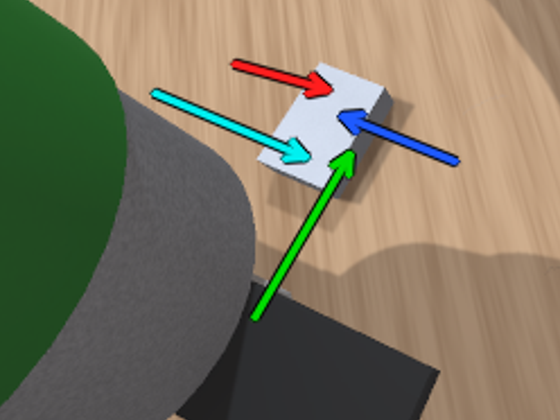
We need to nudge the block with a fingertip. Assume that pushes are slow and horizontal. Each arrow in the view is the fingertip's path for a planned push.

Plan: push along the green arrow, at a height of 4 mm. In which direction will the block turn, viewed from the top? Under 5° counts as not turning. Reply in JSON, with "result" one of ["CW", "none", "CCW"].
{"result": "CCW"}

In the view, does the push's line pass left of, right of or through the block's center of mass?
Right of it

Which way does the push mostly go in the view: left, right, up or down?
up

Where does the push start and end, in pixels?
From (254, 317) to (350, 154)
